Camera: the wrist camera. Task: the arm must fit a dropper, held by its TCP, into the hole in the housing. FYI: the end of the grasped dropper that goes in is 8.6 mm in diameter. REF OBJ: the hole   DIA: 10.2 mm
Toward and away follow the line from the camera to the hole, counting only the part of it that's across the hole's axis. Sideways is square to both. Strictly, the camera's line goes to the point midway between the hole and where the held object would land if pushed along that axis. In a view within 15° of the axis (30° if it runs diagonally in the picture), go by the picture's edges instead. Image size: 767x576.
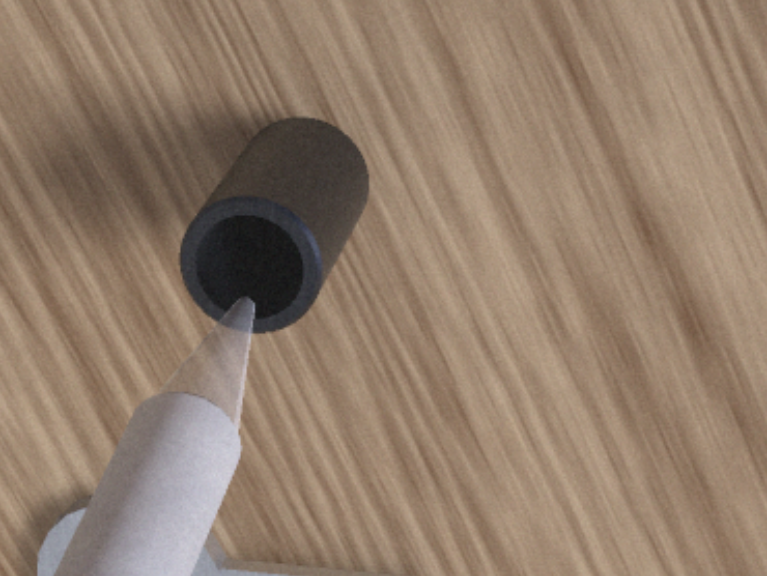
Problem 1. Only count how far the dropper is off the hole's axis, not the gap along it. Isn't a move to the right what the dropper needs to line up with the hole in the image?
No
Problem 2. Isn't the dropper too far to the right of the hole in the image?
Yes
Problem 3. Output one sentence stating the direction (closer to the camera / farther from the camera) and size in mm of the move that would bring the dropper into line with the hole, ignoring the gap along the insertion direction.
Move it 2.2 mm closer to the camera.
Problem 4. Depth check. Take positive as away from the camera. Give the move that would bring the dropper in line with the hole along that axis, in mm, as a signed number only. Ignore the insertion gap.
-2.2
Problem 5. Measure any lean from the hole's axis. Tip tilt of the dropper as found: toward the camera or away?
As found, the tip is tilted 10° toward the camera.
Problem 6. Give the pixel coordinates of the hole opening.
[249, 267]
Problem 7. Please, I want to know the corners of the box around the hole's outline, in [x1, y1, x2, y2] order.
[195, 215, 303, 319]
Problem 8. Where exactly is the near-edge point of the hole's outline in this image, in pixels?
[275, 224]
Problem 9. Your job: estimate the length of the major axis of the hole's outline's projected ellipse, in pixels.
111 px
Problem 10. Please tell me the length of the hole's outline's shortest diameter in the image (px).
100 px
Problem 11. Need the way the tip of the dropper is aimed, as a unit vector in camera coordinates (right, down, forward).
[0.33, -0.68, 0.66]
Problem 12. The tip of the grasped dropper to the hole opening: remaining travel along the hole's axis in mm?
2.1 mm
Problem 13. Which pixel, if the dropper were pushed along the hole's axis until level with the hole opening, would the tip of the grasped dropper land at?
[251, 295]
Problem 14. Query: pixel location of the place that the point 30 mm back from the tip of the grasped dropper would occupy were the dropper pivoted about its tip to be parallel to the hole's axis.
[151, 460]
